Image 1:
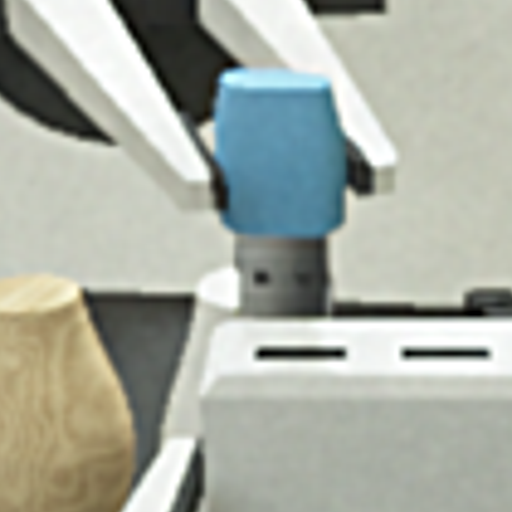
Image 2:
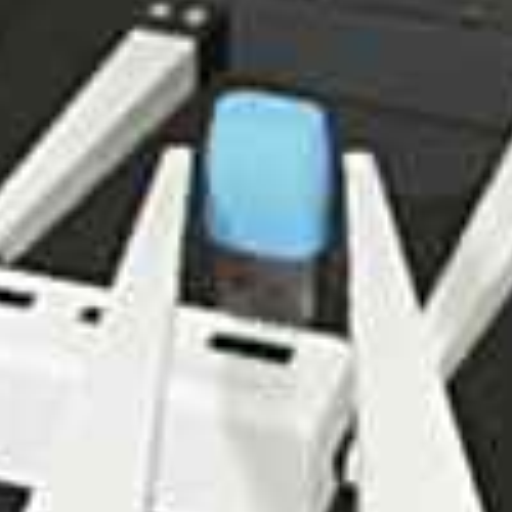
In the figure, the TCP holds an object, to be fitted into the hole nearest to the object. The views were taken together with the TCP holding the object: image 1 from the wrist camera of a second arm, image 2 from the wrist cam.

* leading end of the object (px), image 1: (285, 312)
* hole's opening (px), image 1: (301, 353)
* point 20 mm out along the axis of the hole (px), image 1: (296, 208)
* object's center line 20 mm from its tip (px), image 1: (280, 162)
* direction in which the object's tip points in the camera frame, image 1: [-0.03, 0.87, 0.49]
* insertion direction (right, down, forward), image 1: [-0.03, 0.87, 0.49]
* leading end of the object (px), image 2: (264, 314)
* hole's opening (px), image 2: (250, 348)
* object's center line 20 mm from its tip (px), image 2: (267, 182)
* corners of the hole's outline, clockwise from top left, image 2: (213, 329), (298, 347), (288, 367), (201, 348)
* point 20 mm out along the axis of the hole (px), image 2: (252, 220)
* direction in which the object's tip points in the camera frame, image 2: [-0.02, 0.88, 0.47]
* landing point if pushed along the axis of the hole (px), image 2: (263, 350)
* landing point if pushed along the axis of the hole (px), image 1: (287, 353)
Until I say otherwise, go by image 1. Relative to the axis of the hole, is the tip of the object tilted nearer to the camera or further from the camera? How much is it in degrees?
0.0 degrees
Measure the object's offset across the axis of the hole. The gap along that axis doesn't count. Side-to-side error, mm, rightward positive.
-2 mm
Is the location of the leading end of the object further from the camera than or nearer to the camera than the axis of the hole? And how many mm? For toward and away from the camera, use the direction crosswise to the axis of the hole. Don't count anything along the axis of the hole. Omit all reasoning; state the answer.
0 mm
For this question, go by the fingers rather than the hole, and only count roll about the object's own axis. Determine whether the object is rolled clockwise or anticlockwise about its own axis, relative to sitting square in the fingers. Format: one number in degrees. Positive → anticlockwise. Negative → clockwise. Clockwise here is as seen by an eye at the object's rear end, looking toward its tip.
-19.3
